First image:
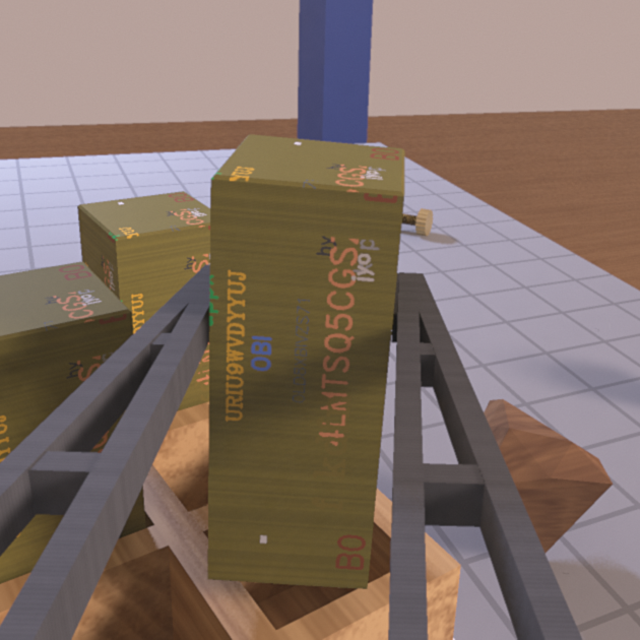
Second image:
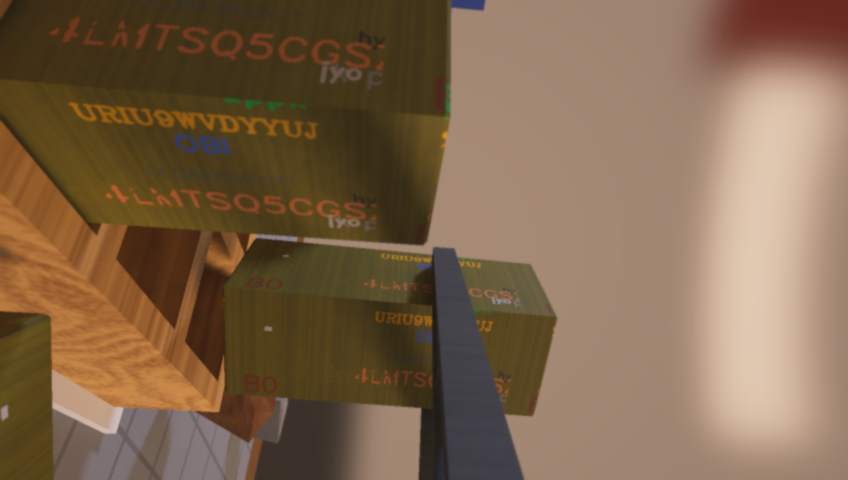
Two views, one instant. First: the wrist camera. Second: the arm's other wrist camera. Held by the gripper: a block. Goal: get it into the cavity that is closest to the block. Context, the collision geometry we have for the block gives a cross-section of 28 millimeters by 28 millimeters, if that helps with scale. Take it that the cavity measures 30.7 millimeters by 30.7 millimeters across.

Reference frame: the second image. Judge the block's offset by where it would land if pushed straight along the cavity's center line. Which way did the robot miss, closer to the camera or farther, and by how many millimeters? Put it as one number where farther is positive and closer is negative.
-4.7 mm
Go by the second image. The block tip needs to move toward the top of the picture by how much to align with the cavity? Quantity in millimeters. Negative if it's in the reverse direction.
1.2
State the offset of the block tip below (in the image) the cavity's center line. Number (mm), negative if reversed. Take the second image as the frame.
1.2
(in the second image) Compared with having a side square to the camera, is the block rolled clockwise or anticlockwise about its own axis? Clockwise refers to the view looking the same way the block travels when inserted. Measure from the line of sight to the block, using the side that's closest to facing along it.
Anticlockwise
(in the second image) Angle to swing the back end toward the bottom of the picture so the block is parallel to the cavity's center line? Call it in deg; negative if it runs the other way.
-1
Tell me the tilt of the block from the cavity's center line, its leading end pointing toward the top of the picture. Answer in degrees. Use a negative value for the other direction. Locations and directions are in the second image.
1
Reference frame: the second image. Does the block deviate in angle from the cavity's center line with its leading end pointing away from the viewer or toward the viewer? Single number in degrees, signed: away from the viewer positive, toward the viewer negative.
-1
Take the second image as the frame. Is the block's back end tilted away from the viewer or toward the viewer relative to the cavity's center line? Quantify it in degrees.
Away, 1°
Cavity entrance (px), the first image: (307, 545)
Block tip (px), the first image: (297, 532)
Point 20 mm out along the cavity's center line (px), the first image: (309, 462)
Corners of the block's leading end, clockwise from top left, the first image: (241, 484), (370, 493), (364, 589), (211, 579)
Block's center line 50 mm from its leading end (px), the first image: (310, 296)
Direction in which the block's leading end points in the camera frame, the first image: [-0.10, 0.93, 0.35]
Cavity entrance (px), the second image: (216, 304)
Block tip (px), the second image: (240, 311)
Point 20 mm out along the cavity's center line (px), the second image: (296, 309)
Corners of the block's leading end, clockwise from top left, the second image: (253, 240), (253, 329), (224, 390), (222, 288)
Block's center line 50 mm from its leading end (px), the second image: (440, 328)
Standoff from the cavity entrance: 7.1 mm
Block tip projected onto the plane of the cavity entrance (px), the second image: (210, 309)
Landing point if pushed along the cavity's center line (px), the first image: (297, 562)
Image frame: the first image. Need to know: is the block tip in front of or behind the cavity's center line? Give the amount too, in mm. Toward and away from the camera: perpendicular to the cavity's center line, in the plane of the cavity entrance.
In front, 4.5 mm
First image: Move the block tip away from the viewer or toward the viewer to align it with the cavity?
Away
